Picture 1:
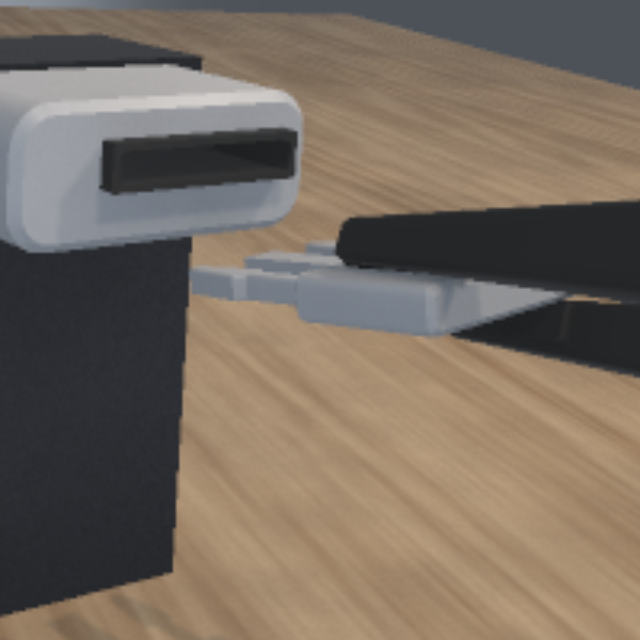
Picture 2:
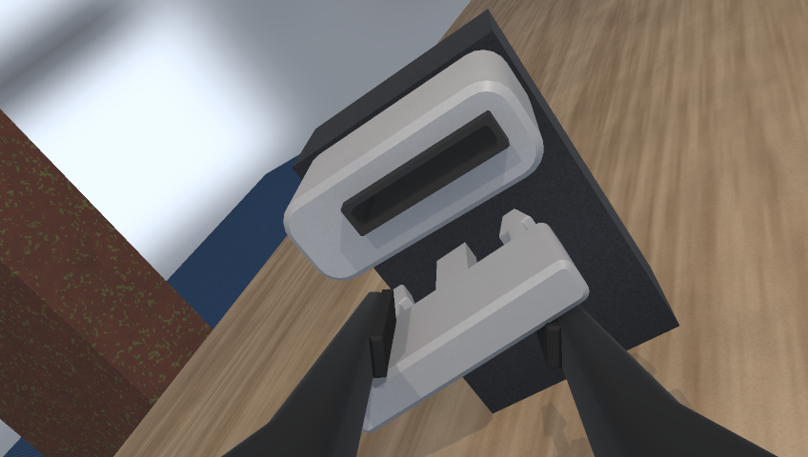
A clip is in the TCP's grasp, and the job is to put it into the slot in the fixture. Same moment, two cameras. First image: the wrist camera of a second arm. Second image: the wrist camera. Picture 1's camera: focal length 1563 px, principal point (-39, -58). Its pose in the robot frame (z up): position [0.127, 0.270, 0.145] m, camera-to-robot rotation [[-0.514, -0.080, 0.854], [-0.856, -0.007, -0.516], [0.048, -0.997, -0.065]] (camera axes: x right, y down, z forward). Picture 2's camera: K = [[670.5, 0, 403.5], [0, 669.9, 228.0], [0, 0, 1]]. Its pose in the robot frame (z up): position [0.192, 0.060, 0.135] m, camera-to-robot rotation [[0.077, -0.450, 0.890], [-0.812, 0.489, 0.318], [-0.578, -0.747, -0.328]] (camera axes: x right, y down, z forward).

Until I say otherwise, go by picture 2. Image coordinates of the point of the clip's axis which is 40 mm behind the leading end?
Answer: (460, 335)
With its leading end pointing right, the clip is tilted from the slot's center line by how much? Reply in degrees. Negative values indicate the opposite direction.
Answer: 0
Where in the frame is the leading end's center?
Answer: (456, 258)
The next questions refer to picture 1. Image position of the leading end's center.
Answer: (257, 266)
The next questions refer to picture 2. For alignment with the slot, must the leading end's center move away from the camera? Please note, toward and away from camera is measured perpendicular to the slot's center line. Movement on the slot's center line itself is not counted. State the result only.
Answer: no
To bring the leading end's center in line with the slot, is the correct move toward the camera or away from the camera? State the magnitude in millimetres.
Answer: toward, 12 mm
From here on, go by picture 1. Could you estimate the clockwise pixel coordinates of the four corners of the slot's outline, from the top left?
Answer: (120, 152), (291, 138), (289, 170), (119, 185)
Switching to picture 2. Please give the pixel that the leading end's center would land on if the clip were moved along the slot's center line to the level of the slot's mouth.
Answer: (456, 228)
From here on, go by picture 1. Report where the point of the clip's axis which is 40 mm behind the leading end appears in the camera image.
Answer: (475, 286)
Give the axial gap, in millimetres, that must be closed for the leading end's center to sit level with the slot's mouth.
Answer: 14 mm
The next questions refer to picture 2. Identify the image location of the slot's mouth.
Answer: (422, 178)
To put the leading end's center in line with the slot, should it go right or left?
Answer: left
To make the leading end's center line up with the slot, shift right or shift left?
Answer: left
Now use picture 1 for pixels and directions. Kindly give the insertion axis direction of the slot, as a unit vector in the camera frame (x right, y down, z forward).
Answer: [-0.51, -0.08, 0.85]
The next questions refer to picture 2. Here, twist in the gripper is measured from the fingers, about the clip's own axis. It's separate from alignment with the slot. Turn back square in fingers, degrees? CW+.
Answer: +31°
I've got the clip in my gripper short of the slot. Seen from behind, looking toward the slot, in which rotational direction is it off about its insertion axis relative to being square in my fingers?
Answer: Counter-clockwise
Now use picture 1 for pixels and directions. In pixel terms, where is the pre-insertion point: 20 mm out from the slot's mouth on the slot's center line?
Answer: (290, 186)
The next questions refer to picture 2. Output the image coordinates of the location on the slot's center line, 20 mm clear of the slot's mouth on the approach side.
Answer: (416, 218)
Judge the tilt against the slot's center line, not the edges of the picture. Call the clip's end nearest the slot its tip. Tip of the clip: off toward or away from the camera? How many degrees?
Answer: Away, 13°
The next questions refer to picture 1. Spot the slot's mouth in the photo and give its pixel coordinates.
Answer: (208, 161)
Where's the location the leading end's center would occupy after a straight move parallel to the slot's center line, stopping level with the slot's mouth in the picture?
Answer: (201, 245)
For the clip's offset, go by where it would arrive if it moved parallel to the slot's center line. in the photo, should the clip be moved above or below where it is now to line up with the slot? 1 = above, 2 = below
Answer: 1
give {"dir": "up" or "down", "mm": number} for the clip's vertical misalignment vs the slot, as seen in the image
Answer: {"dir": "down", "mm": 14}
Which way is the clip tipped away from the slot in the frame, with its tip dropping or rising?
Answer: dropping
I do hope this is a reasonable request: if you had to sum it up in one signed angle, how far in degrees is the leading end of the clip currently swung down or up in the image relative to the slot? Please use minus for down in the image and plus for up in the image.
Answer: -12°
